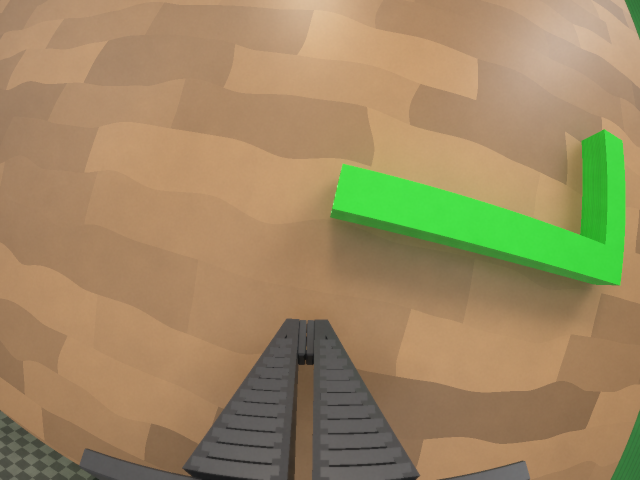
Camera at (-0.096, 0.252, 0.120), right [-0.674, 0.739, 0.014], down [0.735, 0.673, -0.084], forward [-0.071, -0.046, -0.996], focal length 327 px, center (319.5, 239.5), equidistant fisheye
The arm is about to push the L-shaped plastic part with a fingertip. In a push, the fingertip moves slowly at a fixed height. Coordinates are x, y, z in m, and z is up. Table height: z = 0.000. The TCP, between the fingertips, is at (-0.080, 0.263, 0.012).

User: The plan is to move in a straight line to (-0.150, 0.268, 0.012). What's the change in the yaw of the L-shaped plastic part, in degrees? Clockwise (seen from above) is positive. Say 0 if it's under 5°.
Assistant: 16
